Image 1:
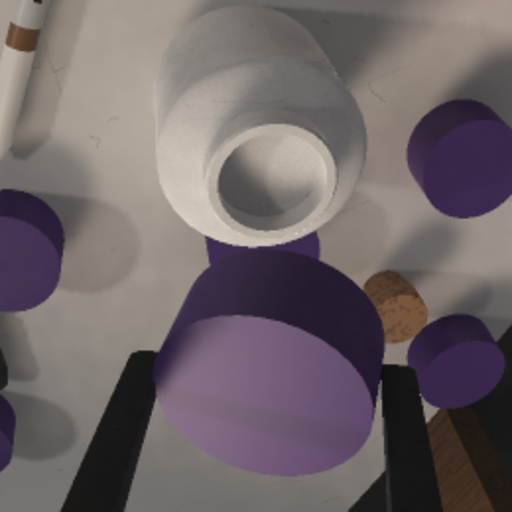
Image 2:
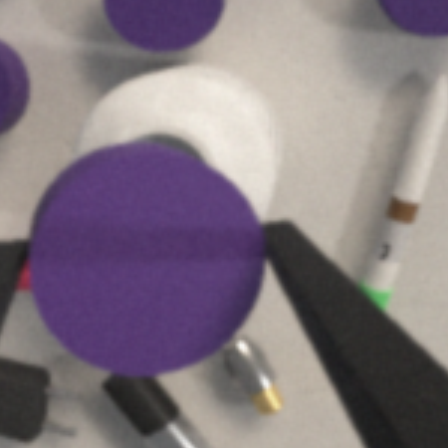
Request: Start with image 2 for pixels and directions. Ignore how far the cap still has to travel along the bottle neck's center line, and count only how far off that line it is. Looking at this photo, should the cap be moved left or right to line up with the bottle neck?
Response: It should be moved left.
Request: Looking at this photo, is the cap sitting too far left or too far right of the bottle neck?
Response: It's sitting too far right.
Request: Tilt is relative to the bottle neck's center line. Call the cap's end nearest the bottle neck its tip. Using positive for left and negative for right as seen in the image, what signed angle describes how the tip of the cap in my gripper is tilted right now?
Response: 22°
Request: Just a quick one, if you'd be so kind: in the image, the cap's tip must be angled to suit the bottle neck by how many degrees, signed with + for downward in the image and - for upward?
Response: -3°
